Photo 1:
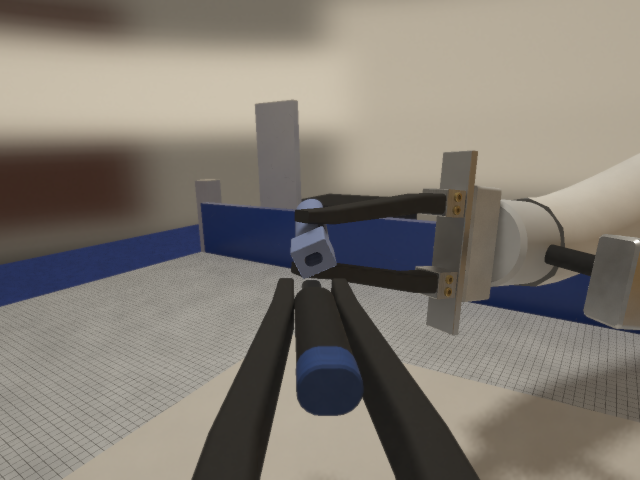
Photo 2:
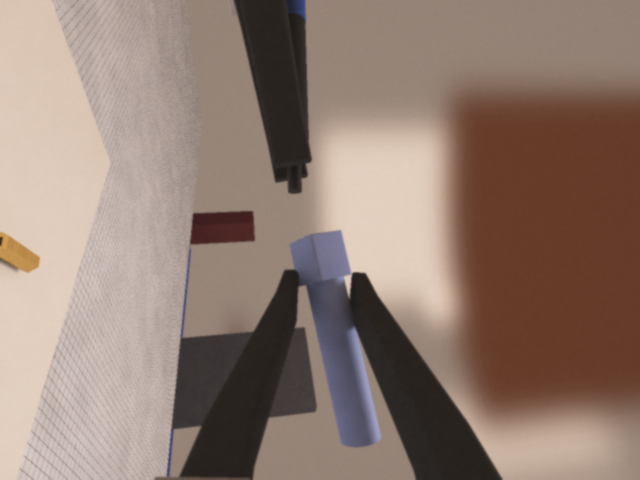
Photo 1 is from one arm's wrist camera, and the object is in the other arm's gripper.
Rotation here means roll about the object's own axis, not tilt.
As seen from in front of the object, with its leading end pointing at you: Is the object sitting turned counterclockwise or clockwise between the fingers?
Counterclockwise
